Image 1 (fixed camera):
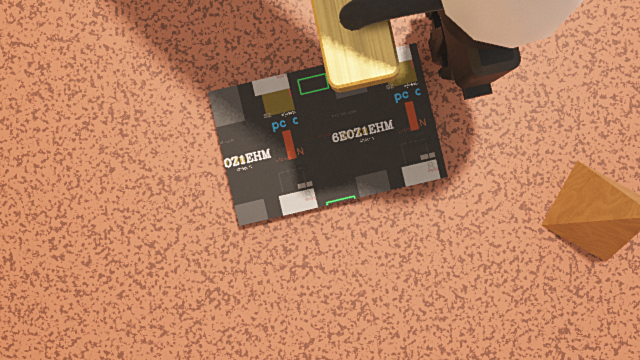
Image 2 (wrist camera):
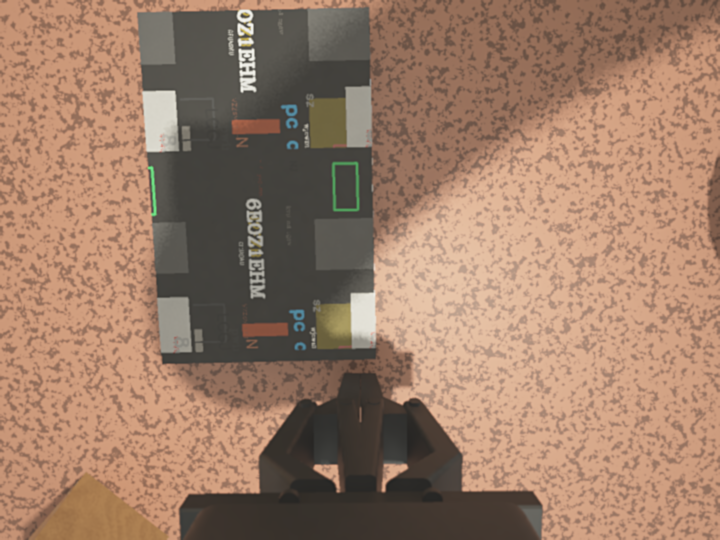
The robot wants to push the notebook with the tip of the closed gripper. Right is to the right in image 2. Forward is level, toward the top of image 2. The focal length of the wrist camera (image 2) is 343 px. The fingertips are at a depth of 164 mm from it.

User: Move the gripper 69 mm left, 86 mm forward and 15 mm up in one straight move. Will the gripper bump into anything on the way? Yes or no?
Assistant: Yes
